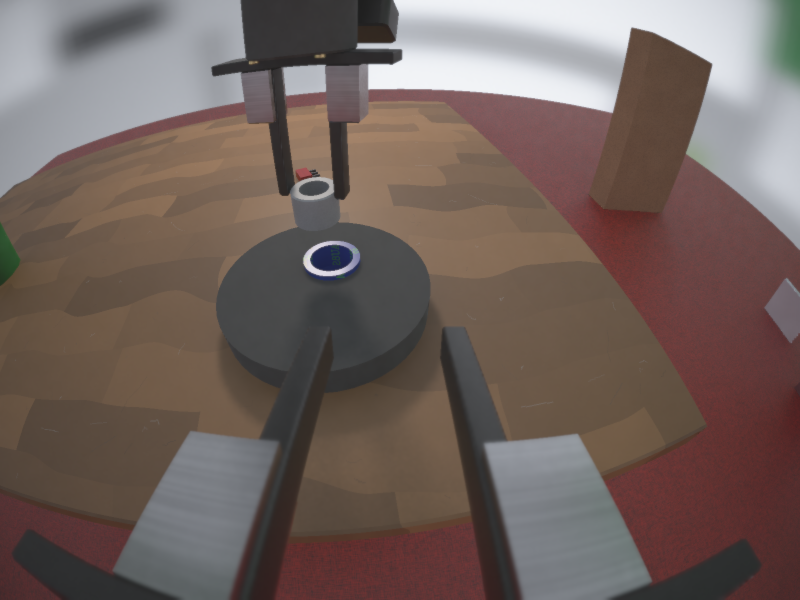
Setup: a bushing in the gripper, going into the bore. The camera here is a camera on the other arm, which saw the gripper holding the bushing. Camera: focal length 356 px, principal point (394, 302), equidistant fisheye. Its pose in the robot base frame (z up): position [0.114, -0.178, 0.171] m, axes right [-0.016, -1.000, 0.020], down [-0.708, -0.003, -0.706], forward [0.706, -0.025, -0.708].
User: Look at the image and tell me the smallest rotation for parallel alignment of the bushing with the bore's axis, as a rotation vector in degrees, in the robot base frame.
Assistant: [-1, 3, 0]
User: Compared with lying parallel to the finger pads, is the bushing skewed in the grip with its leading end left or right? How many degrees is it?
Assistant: left, 1 deg
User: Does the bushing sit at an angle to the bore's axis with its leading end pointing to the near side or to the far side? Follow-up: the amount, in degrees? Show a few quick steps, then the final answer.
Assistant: Leading end at (317, 217)
20 mm back along its center line: (314, 189)
If it were straight, that would be at (314, 188)
The difference has a component of 0.8 px to the near side
At about 0.73 px/mm, that's 0.8 / 0.73 = 1.1 mm
Its rear end leans asin(1.1 / 20) = 3° that way, so its leading end points to the far side
Answer: far side, 3 deg
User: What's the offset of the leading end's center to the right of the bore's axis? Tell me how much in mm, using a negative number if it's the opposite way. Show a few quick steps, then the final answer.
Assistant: Leading end at (317, 217), bore at (331, 257)
Gap along the axis ≈ 30.9 mm
Pushed straight in, it lands at (322, 256)
Its miss has a component of 8.7 px left
Scale that way ≈ 1.48 px/mm
Offset = 8.7 / 1.48 = 5.9 mm
Answer: -5.9
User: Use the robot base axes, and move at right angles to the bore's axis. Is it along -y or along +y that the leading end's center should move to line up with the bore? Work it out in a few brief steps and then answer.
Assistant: Move right ≈ 5.9 mm, along [0.20, -0.98, 0.00]
Move to the far side ≈ -2.6 mm, along [0.98, 0.20, 0.00]
y: 5.9 × -0.98 + -2.6 × 0.2 = -6.3 mm
Answer: -y
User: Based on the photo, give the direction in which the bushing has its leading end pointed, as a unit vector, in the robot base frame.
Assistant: [0.06, 0.01, -1.00]
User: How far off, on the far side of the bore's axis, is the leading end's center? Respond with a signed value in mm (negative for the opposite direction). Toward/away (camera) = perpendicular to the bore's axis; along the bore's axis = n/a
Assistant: 2.6
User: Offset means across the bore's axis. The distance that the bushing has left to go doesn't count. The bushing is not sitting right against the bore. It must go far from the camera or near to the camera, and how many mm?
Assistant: Near to the camera, by 2.6 mm.
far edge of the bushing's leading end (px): (316, 205)
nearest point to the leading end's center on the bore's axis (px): (327, 218)
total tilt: 3 deg
